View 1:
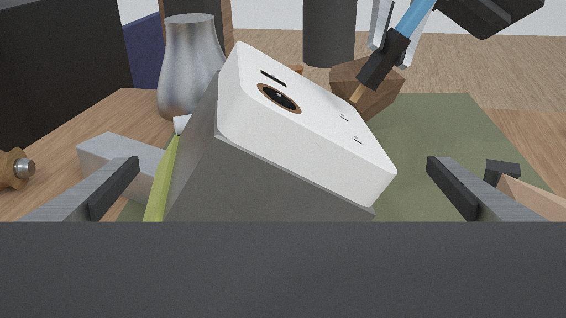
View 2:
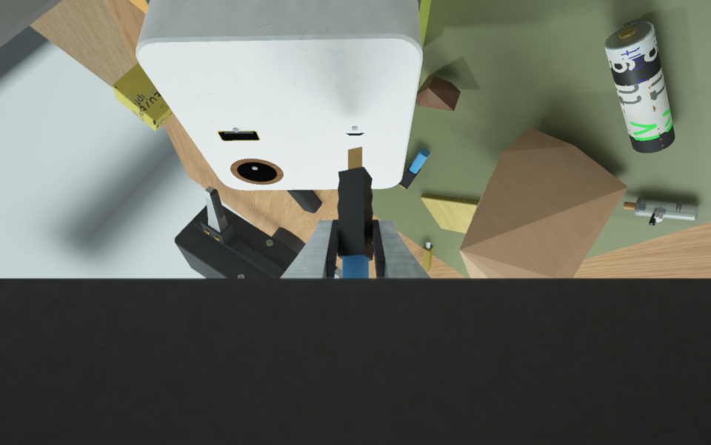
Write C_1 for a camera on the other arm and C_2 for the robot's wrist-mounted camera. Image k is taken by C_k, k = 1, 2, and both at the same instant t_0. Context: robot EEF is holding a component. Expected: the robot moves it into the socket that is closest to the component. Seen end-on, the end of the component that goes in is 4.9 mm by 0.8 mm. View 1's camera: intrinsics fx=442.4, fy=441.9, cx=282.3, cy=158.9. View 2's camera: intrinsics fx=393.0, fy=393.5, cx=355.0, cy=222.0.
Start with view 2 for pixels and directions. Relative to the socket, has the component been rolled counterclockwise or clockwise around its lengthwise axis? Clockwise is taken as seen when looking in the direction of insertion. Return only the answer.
counterclockwise
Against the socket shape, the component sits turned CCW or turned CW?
CCW
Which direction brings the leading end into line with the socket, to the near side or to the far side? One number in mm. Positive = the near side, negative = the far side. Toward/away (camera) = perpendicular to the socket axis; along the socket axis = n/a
-4.0
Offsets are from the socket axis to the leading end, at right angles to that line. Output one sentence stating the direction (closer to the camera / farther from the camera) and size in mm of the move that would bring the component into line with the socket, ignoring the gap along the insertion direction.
Move it 4.0 mm farther from the camera.
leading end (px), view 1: (353, 101)
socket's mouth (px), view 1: (344, 118)
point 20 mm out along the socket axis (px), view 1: (370, 82)
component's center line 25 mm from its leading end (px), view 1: (385, 55)
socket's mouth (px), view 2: (354, 134)
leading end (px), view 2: (355, 148)
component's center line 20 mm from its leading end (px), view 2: (355, 206)
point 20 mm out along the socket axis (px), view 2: (354, 187)
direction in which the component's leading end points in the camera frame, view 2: [0.00, -0.92, 0.39]
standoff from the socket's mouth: 8.2 mm
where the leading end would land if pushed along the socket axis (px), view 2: (355, 126)
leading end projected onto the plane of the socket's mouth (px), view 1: (342, 115)
